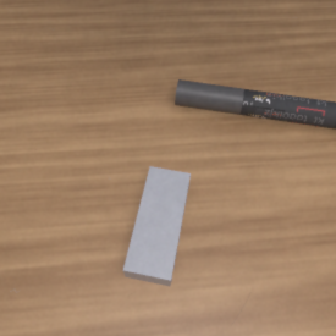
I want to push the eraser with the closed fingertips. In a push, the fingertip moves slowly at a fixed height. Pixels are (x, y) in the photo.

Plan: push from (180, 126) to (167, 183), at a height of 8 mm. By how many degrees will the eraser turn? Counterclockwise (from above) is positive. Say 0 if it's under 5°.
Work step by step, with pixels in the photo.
In the photo, it goes mostly down.
The center of mass is at (159, 222).
The push's line passes through the center of mass.
Pushing down, through the center of mass, slides it with almost no turn.
Answer: 0
